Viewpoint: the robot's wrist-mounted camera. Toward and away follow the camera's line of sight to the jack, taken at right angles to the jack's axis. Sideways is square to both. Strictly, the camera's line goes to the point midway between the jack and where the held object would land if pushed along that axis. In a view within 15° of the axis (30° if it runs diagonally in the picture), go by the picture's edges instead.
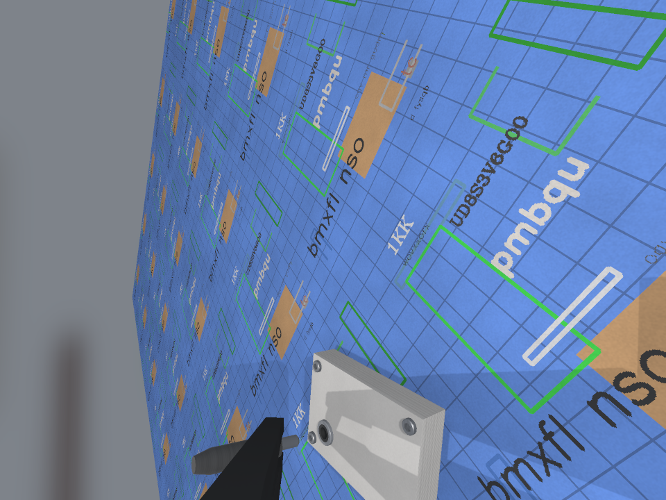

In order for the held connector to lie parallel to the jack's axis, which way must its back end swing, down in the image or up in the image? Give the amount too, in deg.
6 degrees down

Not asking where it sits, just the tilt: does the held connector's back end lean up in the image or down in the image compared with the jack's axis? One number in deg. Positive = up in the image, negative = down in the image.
6

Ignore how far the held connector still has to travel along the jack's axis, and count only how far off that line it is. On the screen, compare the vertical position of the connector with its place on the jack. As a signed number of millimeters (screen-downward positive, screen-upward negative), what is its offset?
-1.3 mm

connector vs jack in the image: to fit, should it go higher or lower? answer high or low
low
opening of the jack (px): [323, 433]
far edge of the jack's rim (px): [320, 434]
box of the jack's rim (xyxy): [320, 427, 326, 439]
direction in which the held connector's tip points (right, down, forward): [0.82, 0.11, 0.56]

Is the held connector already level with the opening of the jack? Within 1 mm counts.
no
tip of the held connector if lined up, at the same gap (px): [297, 443]
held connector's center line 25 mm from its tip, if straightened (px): [251, 457]
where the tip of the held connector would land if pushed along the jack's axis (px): [323, 430]
